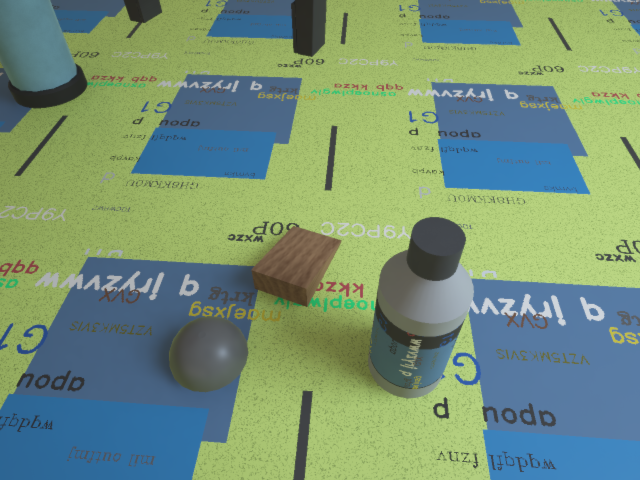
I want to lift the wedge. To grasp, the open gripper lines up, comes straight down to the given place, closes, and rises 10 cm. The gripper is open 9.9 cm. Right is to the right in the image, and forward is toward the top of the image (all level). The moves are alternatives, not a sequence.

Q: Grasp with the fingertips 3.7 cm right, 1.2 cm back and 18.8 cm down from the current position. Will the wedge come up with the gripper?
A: Yes

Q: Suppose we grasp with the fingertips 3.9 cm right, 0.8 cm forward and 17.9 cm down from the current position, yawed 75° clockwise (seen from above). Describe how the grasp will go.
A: A finger hits the wedge on the way in.

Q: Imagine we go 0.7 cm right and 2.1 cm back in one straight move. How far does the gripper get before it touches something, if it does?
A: All the way

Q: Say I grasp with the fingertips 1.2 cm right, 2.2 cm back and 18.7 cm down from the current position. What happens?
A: It's held firmly, and lifts cleanly.

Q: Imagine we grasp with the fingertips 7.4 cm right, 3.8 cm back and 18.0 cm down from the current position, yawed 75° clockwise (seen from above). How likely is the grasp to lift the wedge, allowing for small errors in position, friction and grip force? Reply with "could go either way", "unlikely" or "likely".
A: unlikely

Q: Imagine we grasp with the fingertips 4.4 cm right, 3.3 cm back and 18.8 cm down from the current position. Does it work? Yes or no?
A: Yes

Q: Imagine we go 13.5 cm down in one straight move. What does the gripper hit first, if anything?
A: Nothing

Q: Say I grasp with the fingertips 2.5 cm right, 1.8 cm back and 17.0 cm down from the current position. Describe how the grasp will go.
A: The fingers miss it, and close on air.

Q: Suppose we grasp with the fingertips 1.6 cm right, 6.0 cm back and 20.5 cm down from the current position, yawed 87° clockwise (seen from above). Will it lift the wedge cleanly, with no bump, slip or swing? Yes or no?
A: No
